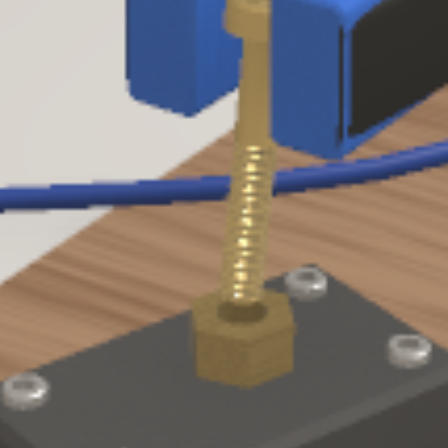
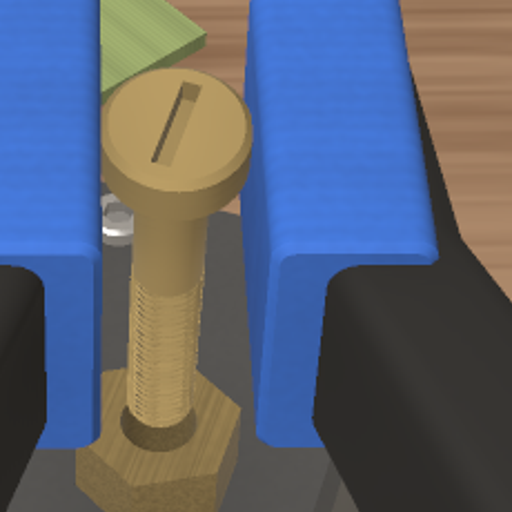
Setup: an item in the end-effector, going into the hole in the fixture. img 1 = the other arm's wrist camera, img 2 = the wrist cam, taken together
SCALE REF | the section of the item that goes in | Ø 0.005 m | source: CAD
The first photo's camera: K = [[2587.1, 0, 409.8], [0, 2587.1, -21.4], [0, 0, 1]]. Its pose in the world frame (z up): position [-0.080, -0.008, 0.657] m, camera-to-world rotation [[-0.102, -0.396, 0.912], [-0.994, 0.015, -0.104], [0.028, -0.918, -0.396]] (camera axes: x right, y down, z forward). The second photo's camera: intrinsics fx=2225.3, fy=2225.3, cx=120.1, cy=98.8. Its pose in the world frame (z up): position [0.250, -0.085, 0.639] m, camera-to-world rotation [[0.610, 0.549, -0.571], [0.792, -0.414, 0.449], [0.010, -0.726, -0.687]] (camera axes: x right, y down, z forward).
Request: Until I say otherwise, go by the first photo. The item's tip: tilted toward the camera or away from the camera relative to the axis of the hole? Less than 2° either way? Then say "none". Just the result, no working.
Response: toward
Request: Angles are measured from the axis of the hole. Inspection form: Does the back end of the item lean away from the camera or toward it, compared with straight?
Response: The back end leans 8.2° away from the camera.
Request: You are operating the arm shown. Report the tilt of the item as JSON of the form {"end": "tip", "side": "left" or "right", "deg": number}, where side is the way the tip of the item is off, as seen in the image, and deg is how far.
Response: {"end": "tip", "side": "left", "deg": 5.3}
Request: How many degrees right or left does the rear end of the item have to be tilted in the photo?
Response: 5.3° left.
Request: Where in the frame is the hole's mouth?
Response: (241, 311)
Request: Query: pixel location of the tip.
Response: (240, 296)
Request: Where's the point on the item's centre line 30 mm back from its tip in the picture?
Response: (266, 37)
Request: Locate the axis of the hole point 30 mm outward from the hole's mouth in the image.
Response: (242, 68)
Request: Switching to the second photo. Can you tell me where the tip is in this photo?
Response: (159, 399)
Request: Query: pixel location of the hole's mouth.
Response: (158, 421)
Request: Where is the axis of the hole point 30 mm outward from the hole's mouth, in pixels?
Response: (168, 131)
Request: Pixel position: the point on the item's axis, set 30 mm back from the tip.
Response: (174, 165)
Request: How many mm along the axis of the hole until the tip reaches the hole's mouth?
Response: 2.1 mm
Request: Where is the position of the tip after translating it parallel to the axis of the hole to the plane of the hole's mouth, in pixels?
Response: (159, 417)
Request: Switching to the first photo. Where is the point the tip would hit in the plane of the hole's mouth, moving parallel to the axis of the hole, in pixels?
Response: (240, 312)
